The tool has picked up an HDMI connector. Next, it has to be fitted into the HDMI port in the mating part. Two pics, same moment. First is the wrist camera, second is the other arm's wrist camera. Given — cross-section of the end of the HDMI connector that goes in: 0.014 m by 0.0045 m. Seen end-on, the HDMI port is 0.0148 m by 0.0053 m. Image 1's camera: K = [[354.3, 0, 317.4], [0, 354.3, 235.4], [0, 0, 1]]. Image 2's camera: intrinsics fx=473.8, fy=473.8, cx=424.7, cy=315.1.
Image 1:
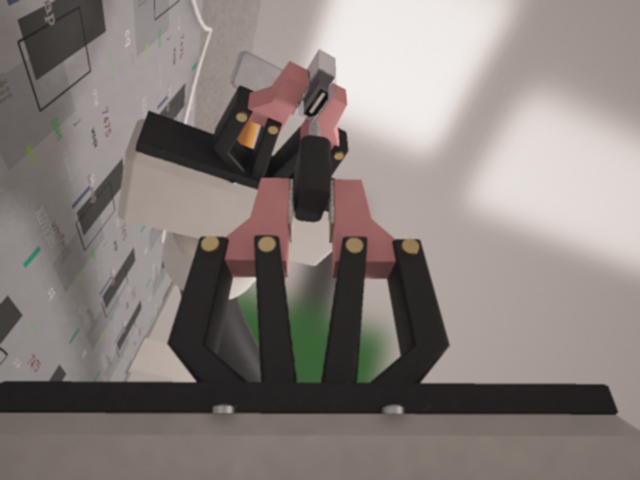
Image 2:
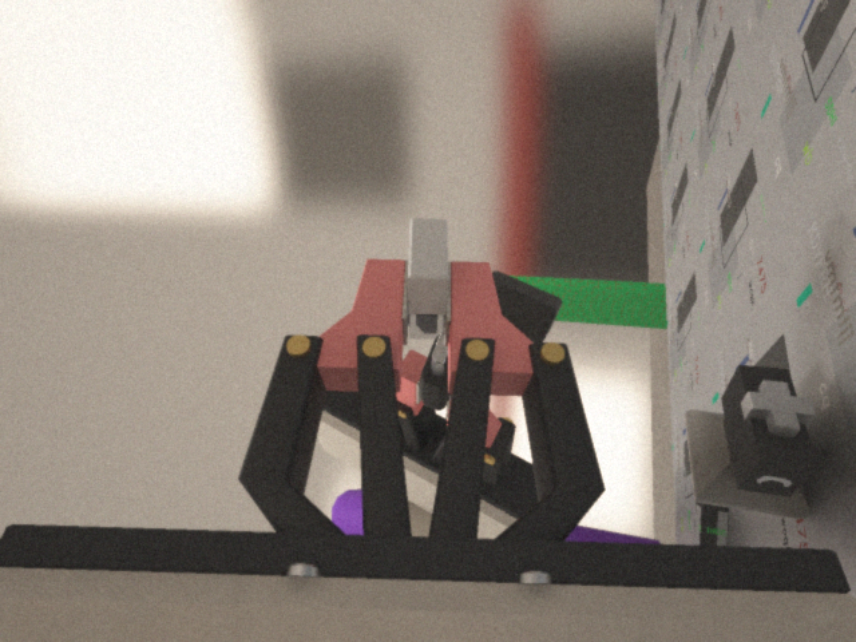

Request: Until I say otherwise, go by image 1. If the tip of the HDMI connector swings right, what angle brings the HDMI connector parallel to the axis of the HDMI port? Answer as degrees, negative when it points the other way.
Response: 0
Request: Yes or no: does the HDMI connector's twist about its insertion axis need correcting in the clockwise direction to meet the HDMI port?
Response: Yes
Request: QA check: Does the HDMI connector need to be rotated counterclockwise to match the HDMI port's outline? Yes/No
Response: No
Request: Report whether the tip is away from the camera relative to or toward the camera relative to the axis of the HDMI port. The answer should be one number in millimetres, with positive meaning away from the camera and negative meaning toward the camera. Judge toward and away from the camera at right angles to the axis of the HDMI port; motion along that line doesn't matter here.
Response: -9
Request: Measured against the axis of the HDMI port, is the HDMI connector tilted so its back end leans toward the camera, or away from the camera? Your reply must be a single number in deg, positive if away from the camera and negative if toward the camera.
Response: 0
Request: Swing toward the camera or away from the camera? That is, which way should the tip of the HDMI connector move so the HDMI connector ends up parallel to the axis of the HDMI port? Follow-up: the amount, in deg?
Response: 0°
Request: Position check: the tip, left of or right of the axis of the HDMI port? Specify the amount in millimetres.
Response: Left, 2 mm
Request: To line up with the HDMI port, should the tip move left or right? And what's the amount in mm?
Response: Right, 2 mm
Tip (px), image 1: (312, 137)
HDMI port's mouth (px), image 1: (317, 104)
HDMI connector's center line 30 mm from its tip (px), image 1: (311, 205)
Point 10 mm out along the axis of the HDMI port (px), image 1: (317, 121)
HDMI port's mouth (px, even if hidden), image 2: (426, 309)
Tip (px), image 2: (443, 344)
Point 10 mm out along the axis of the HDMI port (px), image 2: (426, 330)
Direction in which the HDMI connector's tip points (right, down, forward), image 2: [0.01, -0.58, -0.82]
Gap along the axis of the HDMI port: 28 mm
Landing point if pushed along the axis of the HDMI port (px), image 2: (448, 289)
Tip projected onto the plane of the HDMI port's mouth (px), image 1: (312, 86)
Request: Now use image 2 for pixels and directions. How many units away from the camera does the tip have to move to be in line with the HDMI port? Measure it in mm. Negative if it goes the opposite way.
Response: -7
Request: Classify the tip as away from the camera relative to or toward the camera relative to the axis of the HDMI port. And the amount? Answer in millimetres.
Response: Away, 7 mm
